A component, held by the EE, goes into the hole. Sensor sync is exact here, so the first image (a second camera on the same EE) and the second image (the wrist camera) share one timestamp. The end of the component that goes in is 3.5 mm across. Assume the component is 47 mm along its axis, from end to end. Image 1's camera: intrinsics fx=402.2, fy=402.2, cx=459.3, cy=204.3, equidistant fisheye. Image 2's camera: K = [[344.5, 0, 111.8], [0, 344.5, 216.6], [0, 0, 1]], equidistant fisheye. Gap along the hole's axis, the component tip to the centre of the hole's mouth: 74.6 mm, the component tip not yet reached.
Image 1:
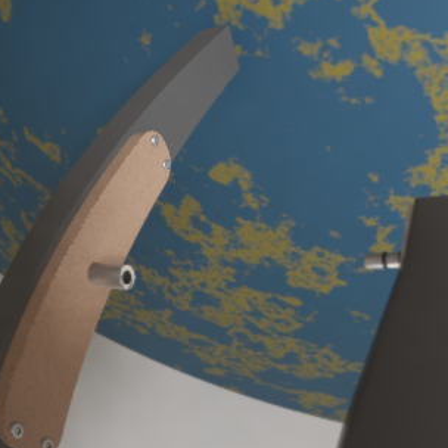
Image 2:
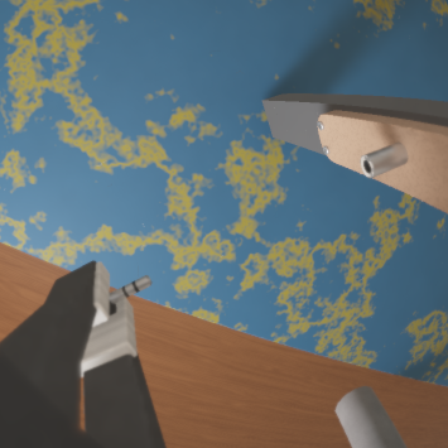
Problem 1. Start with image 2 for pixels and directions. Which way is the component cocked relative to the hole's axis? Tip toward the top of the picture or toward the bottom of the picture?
Up

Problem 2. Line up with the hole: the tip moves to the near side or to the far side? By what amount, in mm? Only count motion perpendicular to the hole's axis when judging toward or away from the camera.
4.6 mm to the near side

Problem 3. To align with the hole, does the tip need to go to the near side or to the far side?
Near side
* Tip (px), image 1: [365, 261]
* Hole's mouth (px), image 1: [127, 277]
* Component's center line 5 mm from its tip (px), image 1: [387, 260]
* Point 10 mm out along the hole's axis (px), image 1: [151, 279]
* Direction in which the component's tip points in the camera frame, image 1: [-0.99, 0.08, 0.09]
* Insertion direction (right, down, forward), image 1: [-1.00, 0.02, -0.07]
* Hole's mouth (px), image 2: [367, 166]
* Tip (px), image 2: [150, 279]
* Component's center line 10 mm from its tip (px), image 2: [120, 294]
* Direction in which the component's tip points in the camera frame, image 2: [0.86, -0.48, -0.17]
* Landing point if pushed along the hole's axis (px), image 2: [371, 198]
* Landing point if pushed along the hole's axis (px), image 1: [108, 254]
